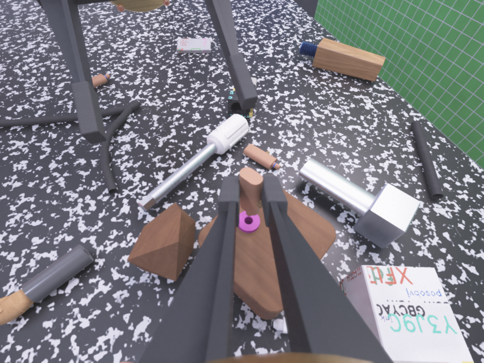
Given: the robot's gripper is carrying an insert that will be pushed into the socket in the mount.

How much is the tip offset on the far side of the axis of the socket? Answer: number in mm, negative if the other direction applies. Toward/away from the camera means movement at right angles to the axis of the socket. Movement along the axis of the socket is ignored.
-0.2
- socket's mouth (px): (248, 220)
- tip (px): (249, 213)
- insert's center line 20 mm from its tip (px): (250, 194)
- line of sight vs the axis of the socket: 27°
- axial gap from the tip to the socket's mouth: 10.3 mm
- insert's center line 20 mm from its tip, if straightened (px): (251, 195)
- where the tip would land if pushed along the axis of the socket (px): (248, 220)
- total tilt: 3°
